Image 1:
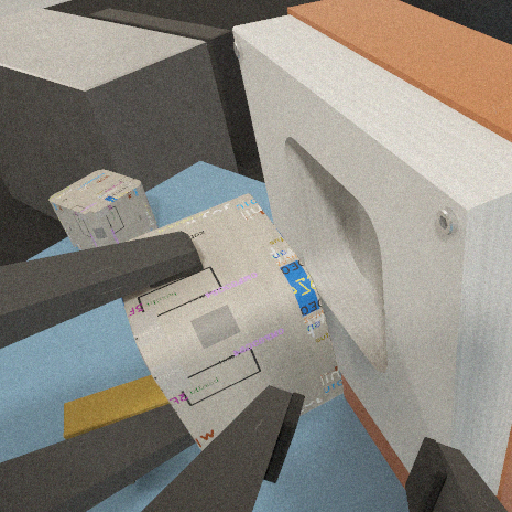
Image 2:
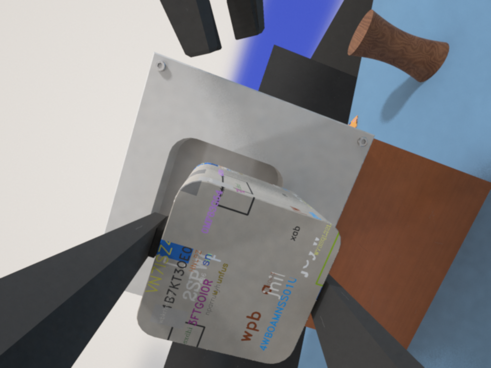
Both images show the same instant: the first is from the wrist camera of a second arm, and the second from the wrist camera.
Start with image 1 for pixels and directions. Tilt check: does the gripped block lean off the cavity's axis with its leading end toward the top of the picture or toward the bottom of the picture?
up
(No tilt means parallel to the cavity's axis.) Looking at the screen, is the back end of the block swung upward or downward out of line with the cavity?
downward
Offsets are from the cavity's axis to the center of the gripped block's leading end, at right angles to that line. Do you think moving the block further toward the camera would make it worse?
No
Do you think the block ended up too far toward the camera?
No
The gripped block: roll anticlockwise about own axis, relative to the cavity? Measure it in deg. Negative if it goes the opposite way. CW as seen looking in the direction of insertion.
-1
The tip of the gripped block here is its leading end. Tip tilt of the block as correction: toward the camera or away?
As correction, the tip should be tilted 3° away from the camera.
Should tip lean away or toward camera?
away
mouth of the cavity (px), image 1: (334, 256)
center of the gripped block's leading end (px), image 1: (295, 294)
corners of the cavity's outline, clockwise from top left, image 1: (279, 125), (379, 220), (388, 387), (307, 278)
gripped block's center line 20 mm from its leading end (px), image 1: (238, 320)
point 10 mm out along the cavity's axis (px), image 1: (305, 267)
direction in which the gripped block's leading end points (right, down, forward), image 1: [0.86, -0.42, 0.28]
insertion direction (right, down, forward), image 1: [0.87, -0.37, 0.33]
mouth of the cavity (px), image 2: (214, 207)
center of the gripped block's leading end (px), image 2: (233, 228)
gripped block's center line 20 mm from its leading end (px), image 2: (235, 246)
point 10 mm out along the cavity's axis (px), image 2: (213, 212)
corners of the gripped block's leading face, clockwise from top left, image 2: (197, 157), (304, 195), (264, 291), (161, 262)
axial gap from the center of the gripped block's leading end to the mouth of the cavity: 0.013 m
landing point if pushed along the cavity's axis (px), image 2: (233, 220)
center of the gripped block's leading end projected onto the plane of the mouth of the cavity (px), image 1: (333, 279)
